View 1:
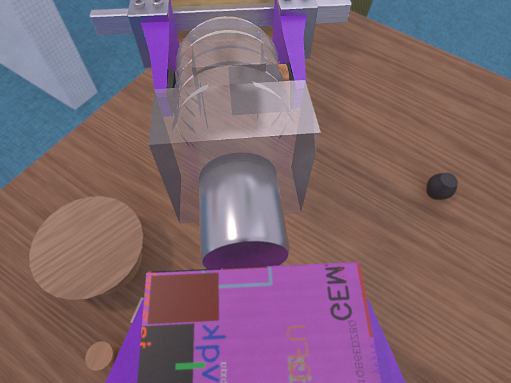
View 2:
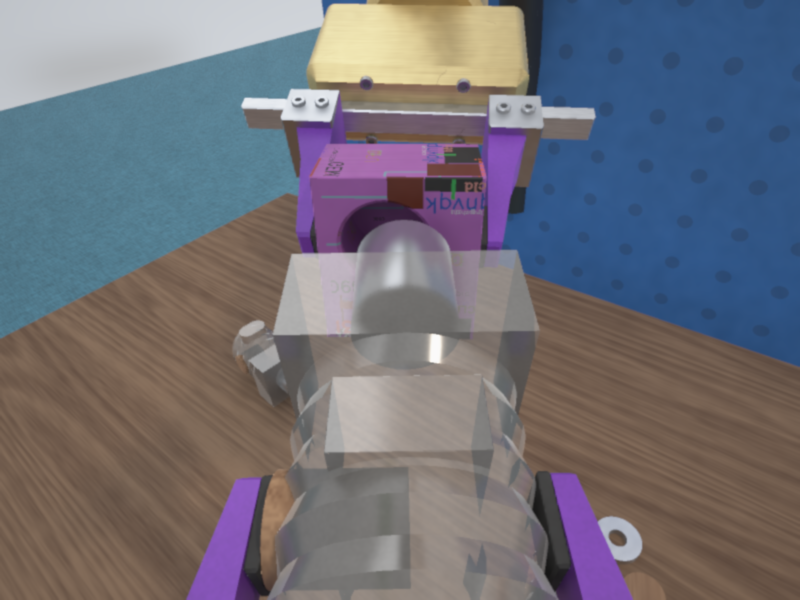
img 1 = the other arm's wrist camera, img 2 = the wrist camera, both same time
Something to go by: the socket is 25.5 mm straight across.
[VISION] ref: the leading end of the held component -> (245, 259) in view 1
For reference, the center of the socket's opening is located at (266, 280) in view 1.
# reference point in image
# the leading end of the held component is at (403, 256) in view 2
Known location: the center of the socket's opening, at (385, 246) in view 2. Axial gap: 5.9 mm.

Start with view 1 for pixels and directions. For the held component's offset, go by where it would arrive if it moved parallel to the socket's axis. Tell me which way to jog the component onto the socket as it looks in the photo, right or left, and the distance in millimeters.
Right, 5.4 millimeters
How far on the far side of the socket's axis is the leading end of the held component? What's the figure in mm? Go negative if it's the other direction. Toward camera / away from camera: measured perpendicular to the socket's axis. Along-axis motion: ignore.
-0.1
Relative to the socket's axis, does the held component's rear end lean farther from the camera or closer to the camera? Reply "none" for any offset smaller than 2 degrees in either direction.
farther
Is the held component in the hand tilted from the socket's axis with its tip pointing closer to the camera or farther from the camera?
closer
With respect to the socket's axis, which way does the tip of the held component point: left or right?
right
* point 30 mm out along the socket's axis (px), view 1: (260, 181)
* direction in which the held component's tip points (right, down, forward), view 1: [0.10, 0.83, -0.55]
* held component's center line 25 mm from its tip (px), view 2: (405, 323)
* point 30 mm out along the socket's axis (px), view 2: (376, 307)
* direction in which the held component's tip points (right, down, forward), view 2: [-0.01, -0.69, 0.72]
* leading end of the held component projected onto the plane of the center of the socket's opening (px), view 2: (404, 246)
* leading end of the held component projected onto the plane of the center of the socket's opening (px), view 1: (246, 281)
